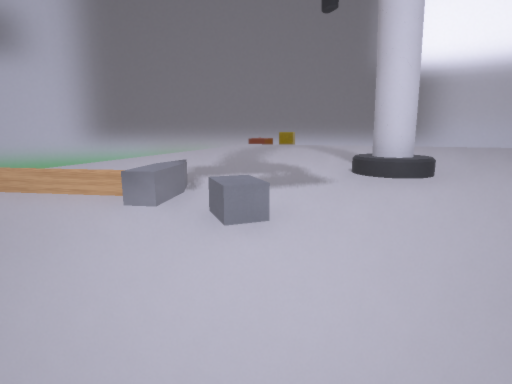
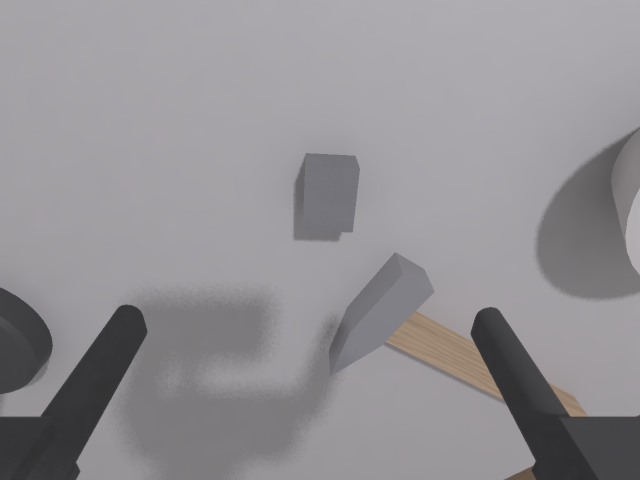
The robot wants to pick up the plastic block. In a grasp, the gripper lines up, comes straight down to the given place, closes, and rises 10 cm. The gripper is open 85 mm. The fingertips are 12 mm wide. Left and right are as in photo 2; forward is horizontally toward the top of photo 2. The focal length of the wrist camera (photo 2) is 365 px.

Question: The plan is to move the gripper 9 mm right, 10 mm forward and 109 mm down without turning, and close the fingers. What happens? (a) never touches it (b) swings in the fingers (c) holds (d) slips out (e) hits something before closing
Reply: c

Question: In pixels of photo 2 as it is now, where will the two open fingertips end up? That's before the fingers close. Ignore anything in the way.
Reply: (246, 157) and (413, 160)

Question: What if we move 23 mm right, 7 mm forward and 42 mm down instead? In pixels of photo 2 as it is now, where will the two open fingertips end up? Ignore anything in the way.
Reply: (256, 223) and (496, 226)

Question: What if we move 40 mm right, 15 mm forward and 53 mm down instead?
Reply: (303, 188) and (532, 191)

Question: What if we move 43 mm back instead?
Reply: (178, 424) and (444, 423)

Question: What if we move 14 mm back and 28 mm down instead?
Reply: (187, 295) and (433, 297)

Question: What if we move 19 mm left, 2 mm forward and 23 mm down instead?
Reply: (111, 265) and (384, 268)

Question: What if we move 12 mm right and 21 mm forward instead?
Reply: (177, 251) and (539, 255)
